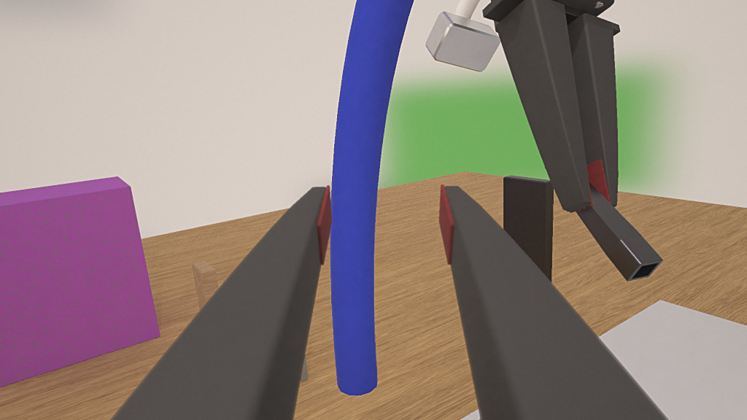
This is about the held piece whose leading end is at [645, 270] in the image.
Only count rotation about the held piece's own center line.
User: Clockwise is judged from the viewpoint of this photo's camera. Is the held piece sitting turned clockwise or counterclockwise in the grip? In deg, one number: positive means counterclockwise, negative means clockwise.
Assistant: 16
